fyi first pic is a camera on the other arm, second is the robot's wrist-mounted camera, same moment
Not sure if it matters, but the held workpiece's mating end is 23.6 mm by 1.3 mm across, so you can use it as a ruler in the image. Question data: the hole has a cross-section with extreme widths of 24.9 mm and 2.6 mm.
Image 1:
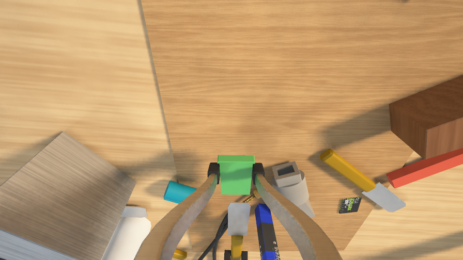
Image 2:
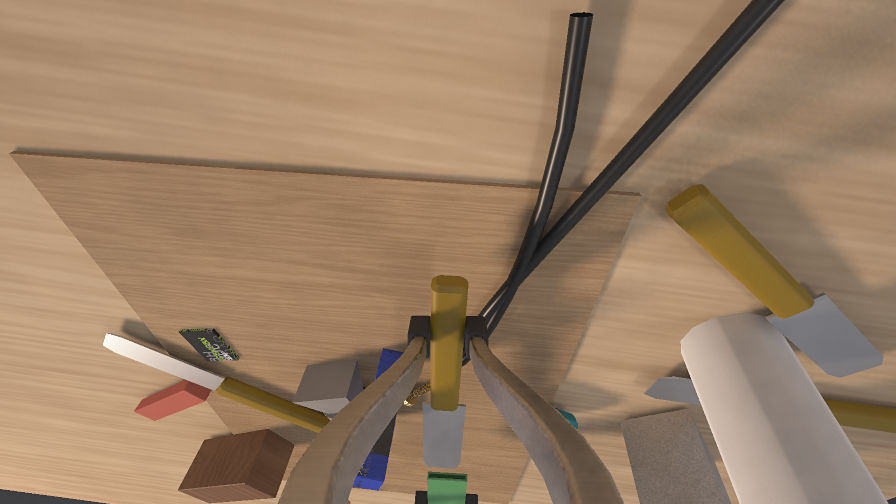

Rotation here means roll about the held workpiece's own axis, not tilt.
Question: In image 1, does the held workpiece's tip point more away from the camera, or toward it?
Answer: toward
